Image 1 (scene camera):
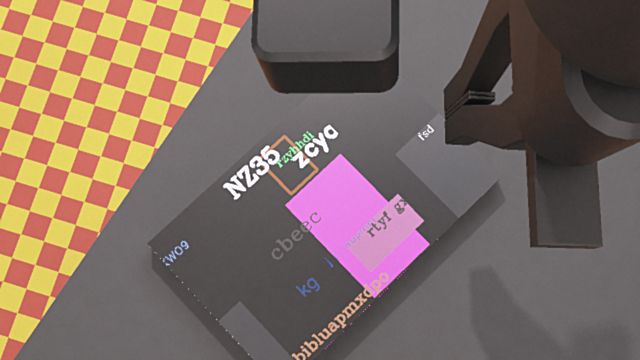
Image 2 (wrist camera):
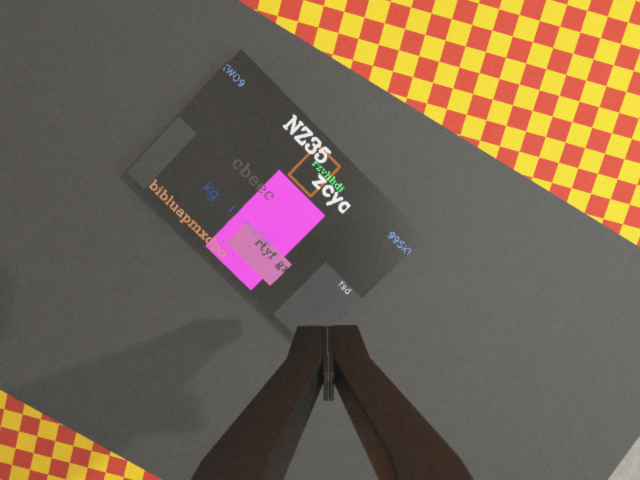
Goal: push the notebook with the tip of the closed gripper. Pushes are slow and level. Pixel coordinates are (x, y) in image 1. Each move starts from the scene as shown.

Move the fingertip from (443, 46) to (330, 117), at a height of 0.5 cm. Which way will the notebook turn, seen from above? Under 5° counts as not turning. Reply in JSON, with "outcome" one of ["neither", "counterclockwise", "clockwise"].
{"outcome": "counterclockwise"}

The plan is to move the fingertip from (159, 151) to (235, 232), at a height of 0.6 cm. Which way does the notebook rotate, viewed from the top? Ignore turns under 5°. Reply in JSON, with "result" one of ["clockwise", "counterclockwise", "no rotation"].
{"result": "counterclockwise"}

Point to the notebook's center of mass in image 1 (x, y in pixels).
(326, 211)

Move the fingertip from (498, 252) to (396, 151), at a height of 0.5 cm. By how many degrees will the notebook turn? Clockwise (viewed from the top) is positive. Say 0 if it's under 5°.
-28

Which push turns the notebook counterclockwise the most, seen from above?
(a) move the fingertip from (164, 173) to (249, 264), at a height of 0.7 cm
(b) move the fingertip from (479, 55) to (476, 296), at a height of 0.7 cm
(a)

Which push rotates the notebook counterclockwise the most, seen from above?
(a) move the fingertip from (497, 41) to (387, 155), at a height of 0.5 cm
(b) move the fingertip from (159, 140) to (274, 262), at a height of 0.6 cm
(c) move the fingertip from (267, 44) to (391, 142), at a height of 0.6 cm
(b)

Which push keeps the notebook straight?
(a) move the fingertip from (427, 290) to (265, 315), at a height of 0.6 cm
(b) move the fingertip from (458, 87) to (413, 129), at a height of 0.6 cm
(b)
